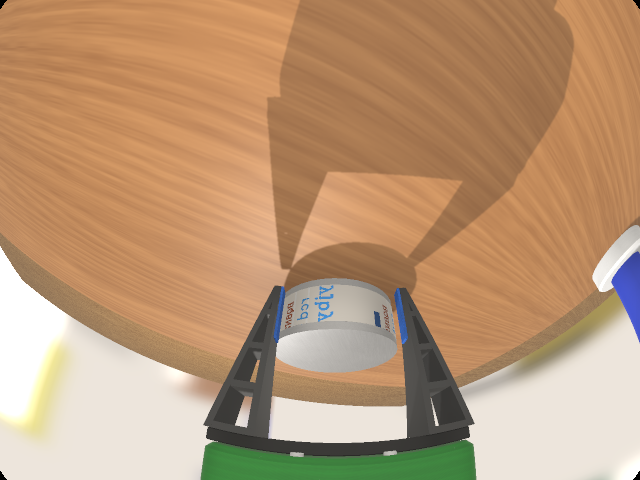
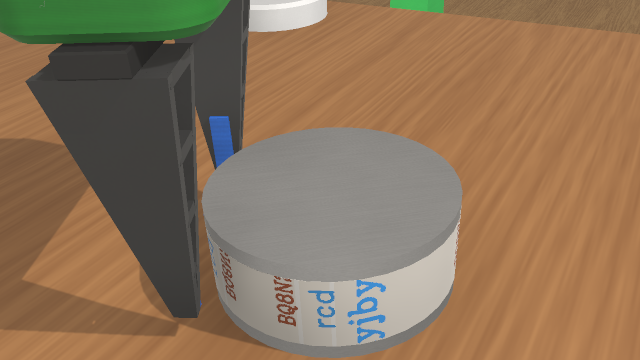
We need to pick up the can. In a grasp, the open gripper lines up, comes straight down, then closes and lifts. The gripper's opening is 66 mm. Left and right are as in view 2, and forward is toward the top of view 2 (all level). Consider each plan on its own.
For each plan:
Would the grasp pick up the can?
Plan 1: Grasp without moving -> No.
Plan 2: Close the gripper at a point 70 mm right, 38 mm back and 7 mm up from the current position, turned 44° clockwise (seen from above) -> No.
